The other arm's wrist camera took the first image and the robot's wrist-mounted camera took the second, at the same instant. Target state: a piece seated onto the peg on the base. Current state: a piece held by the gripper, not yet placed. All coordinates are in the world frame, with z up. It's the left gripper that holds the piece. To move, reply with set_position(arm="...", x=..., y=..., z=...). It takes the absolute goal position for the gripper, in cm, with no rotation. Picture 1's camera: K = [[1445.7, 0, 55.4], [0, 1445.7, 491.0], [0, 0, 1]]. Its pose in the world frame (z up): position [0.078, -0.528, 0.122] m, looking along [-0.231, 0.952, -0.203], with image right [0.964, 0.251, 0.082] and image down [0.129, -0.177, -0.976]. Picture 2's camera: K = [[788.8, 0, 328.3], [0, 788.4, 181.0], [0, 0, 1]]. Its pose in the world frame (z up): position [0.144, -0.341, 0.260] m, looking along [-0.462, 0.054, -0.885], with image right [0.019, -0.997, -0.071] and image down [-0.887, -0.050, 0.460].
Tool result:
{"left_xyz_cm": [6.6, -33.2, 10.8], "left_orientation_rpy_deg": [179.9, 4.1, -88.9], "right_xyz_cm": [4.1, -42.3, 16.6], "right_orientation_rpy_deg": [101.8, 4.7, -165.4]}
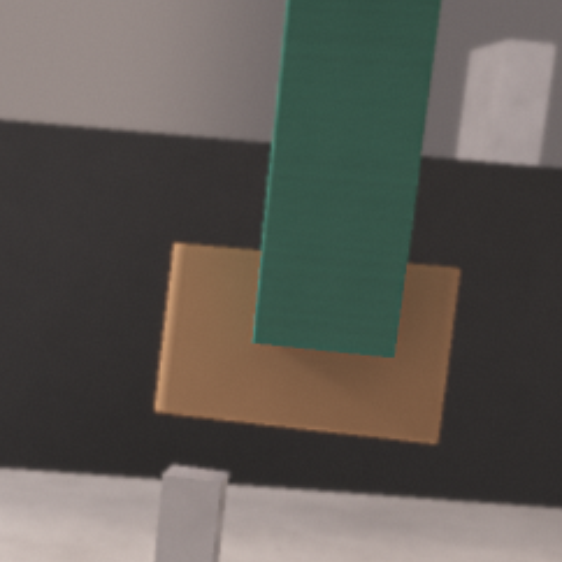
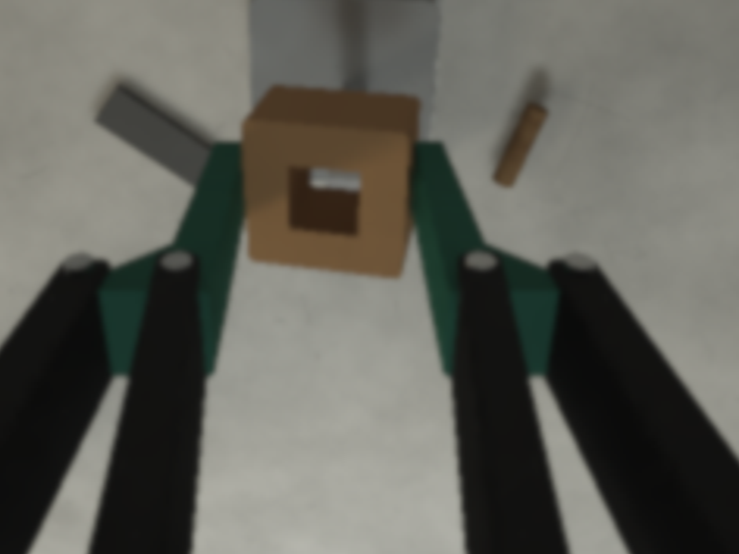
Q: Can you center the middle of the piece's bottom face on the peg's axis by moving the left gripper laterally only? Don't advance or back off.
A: set_position(arm="left", x=5.3, y=-33.2, z=10.8)
